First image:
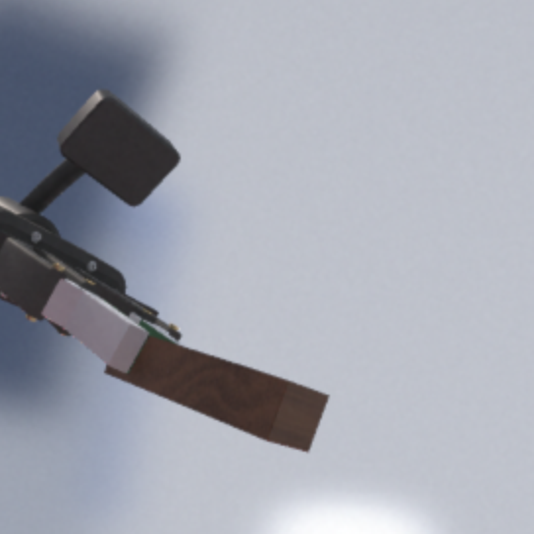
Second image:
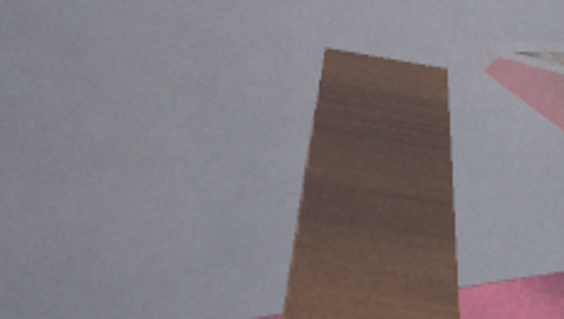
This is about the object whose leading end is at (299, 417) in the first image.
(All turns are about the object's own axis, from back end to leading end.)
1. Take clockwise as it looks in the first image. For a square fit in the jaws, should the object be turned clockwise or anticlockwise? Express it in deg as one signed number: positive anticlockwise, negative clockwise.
-6.5
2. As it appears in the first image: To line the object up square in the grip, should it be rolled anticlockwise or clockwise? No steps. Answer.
Clockwise
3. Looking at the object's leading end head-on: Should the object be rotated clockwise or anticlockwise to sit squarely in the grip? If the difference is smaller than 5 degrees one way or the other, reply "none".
Clockwise
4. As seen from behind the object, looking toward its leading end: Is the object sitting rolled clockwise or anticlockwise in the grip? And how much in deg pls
6.5 degrees clockwise
